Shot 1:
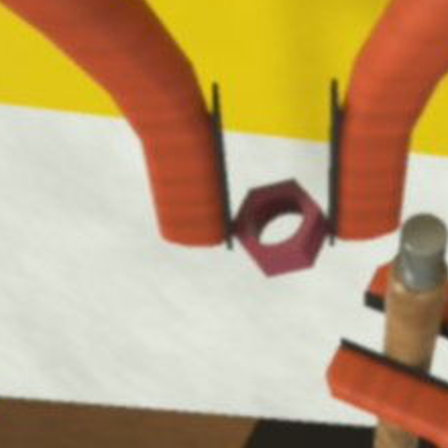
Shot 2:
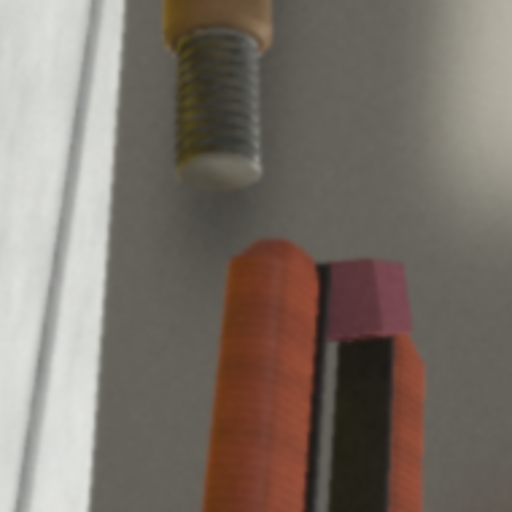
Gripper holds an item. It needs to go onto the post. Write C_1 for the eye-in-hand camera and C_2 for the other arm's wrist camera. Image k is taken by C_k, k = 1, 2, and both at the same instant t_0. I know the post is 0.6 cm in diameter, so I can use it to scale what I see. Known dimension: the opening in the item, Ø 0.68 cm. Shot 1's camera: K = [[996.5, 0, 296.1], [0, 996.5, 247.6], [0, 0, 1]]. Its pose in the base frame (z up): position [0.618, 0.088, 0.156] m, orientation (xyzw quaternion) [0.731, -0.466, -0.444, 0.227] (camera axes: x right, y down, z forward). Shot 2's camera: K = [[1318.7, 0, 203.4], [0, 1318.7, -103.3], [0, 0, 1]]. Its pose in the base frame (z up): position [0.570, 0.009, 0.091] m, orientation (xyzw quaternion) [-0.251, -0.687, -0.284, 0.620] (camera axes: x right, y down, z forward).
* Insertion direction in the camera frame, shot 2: [0.00, -0.82, 0.57]

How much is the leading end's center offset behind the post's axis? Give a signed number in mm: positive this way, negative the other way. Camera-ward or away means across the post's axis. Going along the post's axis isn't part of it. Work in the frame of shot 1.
-2.0

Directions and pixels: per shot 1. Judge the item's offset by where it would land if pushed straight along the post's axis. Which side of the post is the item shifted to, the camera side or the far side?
The camera side, 2.0 mm.
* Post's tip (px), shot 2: [218, 175]
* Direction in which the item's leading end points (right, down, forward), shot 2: [-0.09, -0.93, 0.36]
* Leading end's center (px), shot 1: [287, 239]
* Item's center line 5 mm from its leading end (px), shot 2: [338, 337]
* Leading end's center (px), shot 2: [330, 267]

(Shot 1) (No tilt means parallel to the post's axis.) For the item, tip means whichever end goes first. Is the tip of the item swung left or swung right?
It's swung right.
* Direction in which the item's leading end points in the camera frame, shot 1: [0.29, 0.48, 0.83]
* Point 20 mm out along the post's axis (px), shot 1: [438, 136]
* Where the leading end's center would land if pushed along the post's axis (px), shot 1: [287, 245]
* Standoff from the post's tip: 1.6 mm
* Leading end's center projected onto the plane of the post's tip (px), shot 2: [329, 247]
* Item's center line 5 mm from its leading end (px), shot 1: [274, 218]
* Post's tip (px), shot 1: [424, 232]
